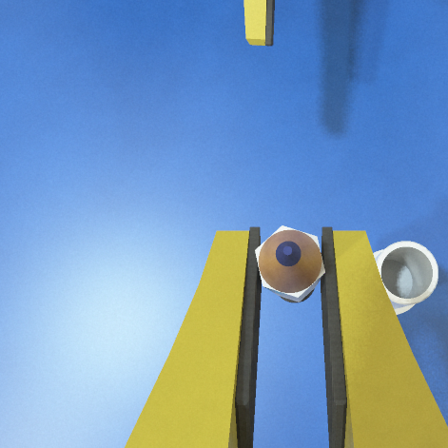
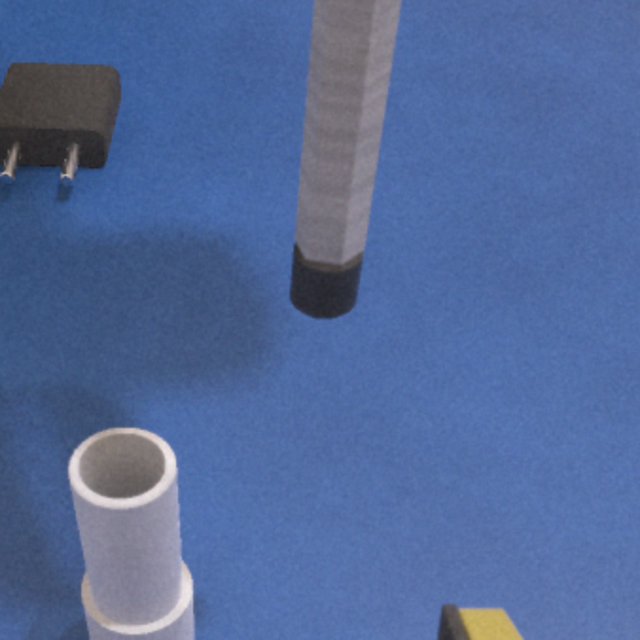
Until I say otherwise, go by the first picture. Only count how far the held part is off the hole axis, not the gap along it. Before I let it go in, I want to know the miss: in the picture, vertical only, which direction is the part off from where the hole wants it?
Down
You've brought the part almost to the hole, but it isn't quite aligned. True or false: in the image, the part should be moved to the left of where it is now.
False
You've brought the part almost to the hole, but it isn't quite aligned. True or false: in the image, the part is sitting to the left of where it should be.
True
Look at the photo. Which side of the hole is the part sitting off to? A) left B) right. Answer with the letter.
A
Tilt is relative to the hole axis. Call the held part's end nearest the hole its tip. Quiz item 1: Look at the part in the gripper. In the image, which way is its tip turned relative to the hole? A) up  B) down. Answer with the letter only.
A
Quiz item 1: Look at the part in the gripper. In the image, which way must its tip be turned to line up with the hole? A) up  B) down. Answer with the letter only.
B
